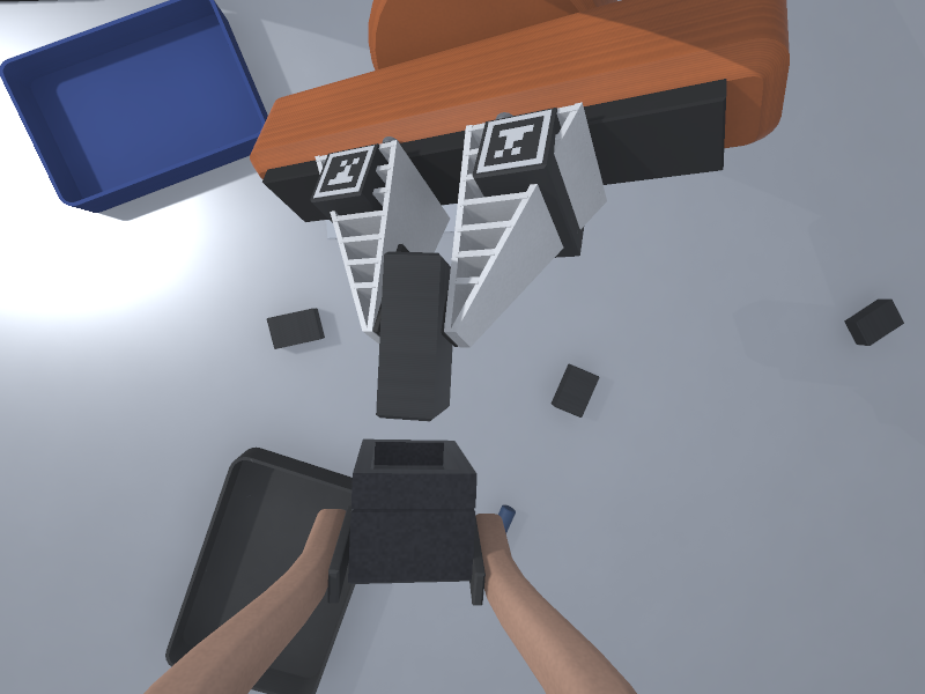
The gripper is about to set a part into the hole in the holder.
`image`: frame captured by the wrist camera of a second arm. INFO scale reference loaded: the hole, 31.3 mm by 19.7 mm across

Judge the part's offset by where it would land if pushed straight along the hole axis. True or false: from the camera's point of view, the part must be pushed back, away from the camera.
True

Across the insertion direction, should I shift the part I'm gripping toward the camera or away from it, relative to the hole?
I should shift it away from the camera.
